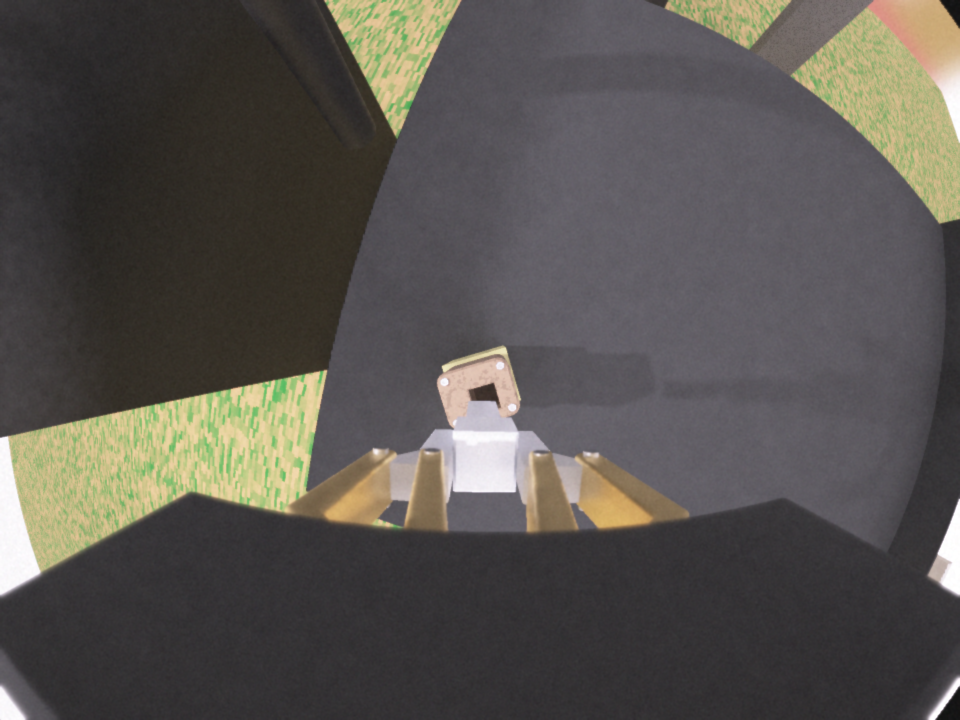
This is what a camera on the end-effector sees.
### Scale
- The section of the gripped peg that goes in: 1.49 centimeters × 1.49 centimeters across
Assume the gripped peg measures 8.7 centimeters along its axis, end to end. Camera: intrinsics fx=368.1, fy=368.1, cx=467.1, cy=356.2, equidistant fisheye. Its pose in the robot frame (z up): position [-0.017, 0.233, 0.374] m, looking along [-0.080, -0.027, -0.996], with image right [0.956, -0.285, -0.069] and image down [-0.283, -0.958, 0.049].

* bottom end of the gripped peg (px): [481, 414]
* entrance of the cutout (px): [484, 399]
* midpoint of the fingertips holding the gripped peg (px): [483, 444]
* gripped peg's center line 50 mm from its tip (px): [483, 436]
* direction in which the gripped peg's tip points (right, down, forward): [0.02, -0.03, 1.00]
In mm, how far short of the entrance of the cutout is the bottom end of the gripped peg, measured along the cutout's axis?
Can't tell exactly when looking along the axis: roughly 21 to 46 mm. A look from the side would help.
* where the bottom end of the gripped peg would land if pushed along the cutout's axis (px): [483, 404]
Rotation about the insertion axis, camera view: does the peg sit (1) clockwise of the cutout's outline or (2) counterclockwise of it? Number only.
1
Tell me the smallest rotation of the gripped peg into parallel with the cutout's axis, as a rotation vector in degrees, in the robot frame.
[0, -3, 0]
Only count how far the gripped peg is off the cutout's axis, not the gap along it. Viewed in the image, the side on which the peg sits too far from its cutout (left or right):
Left
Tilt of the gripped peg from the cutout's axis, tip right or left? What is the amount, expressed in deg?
left, 2.6 degrees
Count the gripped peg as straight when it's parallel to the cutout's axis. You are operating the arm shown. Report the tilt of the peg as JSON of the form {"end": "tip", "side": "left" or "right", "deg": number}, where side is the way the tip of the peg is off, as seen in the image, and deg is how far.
{"end": "tip", "side": "left", "deg": 2.6}
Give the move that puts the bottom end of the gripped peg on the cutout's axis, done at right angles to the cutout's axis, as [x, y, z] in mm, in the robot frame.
[2.0, 3.0, 0.0]
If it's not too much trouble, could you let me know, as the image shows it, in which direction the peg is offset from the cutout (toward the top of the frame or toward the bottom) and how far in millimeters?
Toward the bottom of the frame, 3.4 mm
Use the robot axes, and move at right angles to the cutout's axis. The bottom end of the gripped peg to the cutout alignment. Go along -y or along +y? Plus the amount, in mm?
+y, 3.0 mm
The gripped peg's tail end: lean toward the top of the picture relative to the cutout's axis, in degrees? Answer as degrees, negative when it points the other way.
1.1
